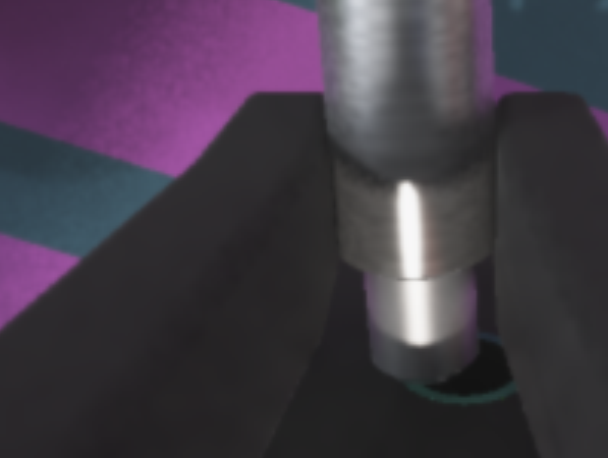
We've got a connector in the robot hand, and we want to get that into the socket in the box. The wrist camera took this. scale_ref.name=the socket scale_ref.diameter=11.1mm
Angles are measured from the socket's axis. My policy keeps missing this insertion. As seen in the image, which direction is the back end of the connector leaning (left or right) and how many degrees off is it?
Left, 2 degrees
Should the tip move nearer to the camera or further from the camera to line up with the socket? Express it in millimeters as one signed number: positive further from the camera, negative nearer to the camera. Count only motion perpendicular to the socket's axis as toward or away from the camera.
0.1
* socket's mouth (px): (464, 365)
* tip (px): (425, 364)
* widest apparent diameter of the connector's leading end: 74 px
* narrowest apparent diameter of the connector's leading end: 39 px
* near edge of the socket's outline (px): (465, 396)
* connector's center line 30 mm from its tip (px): (408, 85)
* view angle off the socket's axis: 58°
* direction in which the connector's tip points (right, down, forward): [0.04, 0.93, 0.36]
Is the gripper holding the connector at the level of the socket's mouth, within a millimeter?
yes
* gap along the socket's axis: 0.3 mm
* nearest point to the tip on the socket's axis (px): (464, 363)
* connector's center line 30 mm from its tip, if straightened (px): (422, 86)
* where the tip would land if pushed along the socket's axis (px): (425, 367)
